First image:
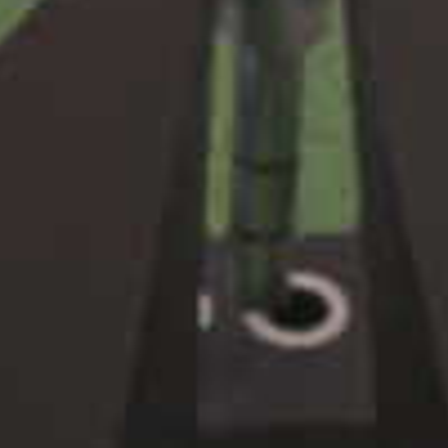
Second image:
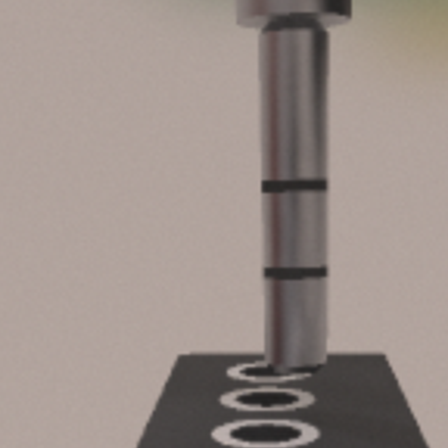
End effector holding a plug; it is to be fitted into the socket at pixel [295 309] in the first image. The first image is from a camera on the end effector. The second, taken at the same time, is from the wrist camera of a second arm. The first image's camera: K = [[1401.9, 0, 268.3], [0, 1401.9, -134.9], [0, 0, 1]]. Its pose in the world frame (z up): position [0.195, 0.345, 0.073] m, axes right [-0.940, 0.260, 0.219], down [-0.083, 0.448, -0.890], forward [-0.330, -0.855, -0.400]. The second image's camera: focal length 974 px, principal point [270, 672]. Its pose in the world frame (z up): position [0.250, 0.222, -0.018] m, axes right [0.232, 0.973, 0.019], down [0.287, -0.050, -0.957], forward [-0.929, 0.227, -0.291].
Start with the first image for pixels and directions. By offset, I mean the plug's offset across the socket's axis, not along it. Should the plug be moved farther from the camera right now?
Yes
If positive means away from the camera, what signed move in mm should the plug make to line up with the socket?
+3.2 mm
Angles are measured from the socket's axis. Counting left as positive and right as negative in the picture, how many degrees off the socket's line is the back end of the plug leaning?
-2°
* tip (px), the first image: [257, 299]
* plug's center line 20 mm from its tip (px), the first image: [267, 121]
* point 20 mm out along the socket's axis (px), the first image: [299, 138]
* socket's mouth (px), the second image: [267, 399]
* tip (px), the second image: [296, 370]
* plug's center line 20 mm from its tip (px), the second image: [294, 149]
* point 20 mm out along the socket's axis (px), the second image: [265, 193]
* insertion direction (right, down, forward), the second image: [0.01, 0.87, 0.49]
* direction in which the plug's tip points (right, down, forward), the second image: [0.02, 0.89, 0.45]
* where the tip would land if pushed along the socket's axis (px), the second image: [296, 408]
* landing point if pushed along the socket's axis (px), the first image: [256, 331]
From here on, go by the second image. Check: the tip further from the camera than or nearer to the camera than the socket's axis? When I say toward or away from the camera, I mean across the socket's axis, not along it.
nearer
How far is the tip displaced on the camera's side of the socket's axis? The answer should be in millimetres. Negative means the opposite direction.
3.9
